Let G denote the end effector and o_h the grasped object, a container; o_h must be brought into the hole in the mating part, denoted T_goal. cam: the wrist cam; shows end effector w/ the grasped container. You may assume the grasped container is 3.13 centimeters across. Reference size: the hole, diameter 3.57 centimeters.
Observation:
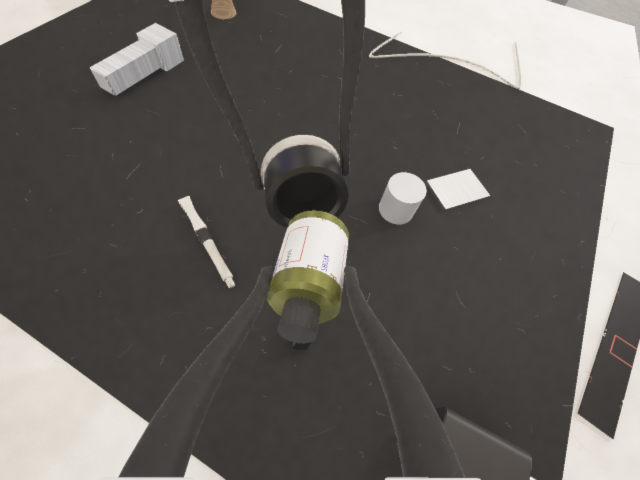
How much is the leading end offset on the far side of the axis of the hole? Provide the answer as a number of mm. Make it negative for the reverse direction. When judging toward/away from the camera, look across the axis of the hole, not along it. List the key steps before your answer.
Leading end at (318, 231), hole at (307, 201)
Gap along the axis ≈ 25.9 mm
Pushed straight in, it lands at (311, 199)
Its miss has a component of 1.7 px closer to the camera
Scale that way ≈ 1.35 px/mm
Offset = 1.7 / 1.35 = 1.3 mm
Answer: -1.3
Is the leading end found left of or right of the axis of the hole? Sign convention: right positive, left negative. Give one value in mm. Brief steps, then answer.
Leading end at (318, 231), hole at (307, 201)
Gap along the axis ≈ 25.9 mm
Pushed straight in, it lands at (311, 199)
Its miss has a component of 3.8 px right
Scale that way ≈ 1.77 px/mm
Offset = 3.8 / 1.77 = 2.1 mm
Answer: 2.1
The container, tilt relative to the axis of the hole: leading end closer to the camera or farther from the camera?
farther
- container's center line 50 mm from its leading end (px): (300, 316)
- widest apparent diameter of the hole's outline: 63 px
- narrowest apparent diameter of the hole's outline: 48 px
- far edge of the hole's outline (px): (312, 223)
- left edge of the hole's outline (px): (277, 208)
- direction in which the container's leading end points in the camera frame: [0.14, -0.72, 0.68]
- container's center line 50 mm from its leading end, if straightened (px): (337, 316)
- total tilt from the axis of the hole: 18 degrees
